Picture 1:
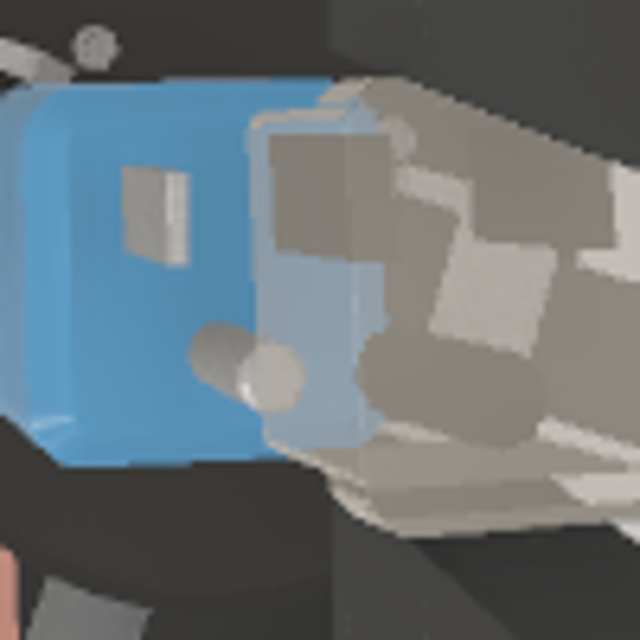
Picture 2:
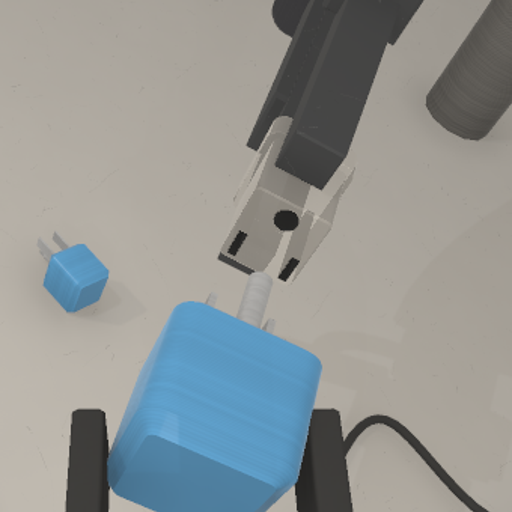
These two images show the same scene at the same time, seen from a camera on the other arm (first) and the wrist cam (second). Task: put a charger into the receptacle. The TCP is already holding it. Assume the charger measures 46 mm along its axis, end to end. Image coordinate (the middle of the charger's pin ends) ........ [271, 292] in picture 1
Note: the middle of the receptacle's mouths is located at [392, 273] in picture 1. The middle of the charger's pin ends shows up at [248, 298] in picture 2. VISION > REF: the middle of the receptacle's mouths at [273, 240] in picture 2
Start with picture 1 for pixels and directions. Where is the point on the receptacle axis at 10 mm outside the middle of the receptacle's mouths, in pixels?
[341, 265]

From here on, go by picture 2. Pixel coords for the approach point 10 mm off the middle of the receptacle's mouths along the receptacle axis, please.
[263, 271]

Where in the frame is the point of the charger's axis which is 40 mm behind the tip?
[198, 463]

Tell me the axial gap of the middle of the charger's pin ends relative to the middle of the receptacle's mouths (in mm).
21.5 mm

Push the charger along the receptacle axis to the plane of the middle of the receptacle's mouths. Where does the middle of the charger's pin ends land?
[272, 229]

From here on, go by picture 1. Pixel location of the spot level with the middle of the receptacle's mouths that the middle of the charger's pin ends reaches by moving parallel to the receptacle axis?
[372, 312]

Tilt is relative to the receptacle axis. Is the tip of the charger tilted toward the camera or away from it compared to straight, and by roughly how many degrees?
Toward the camera, 2°

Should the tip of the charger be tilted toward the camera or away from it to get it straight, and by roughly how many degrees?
Away from the camera, 2°

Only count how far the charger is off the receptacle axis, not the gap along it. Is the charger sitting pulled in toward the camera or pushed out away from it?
Pulled in toward the camera, 0.9 mm.

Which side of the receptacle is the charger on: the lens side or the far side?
the lens side

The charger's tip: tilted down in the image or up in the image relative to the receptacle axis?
down

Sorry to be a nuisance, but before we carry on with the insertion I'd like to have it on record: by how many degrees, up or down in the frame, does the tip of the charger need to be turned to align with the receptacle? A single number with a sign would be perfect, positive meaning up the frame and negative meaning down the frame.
+2°

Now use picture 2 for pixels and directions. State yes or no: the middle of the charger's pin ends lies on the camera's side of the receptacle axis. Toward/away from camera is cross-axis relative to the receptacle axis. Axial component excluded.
yes

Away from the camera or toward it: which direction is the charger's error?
Toward the camera.
